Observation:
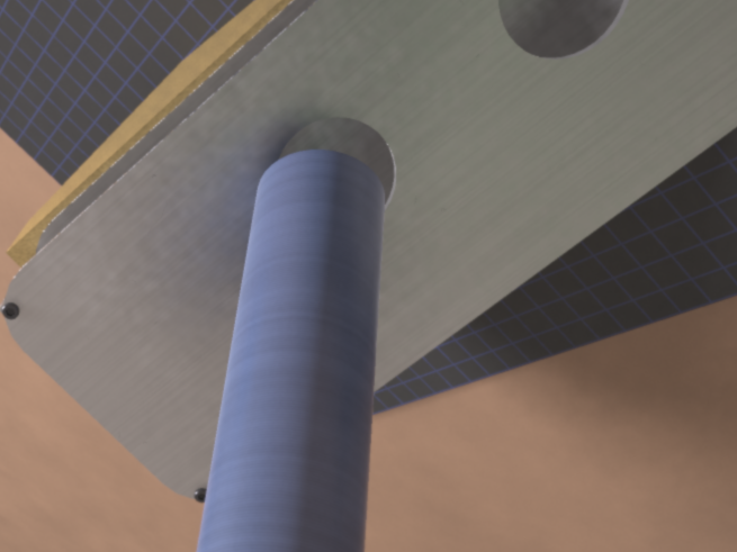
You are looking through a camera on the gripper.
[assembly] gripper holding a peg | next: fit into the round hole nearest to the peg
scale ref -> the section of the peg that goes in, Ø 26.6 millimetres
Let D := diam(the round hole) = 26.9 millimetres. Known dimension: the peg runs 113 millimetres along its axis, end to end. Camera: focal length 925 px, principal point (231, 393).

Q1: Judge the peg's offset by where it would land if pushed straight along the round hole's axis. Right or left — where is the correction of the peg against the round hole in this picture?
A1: Right
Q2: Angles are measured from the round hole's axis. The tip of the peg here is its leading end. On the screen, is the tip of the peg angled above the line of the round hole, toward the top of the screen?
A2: Yes
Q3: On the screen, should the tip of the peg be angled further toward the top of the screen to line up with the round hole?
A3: No
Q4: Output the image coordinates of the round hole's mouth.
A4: (335, 179)
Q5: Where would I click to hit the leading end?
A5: (321, 192)
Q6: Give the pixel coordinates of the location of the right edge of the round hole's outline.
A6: (396, 179)
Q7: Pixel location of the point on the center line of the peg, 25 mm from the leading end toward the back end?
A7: (311, 282)
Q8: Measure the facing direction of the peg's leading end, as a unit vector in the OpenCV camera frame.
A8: [0.13, -0.82, 0.55]
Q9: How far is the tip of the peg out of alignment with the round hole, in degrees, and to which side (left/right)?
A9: 7.6 degrees, right
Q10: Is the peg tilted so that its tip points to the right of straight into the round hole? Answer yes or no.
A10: yes
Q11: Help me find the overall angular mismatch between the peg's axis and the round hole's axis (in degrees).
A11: 30.7
